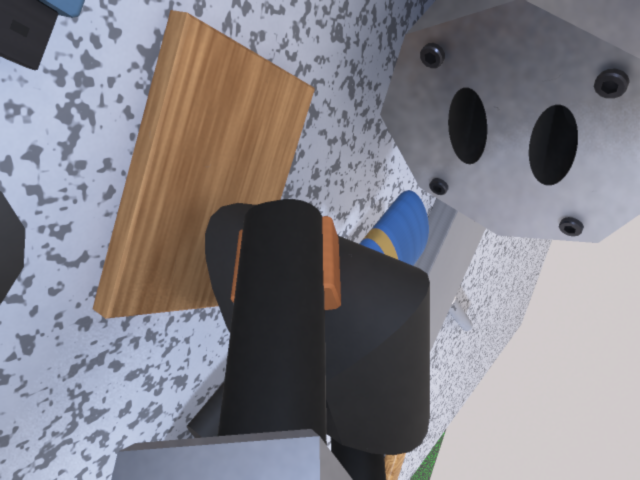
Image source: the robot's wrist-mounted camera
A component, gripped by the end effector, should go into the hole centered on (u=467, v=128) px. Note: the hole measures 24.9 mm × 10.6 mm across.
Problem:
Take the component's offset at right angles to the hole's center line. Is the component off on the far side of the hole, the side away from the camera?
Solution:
Yes
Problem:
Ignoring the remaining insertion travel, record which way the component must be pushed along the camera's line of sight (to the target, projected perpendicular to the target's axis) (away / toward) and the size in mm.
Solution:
Toward, 13.7 mm
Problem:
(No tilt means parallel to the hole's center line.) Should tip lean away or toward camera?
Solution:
toward
